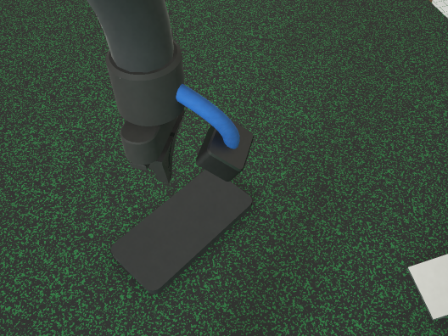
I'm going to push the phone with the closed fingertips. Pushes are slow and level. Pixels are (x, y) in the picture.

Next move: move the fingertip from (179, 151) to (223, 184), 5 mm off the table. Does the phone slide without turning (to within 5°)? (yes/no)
no
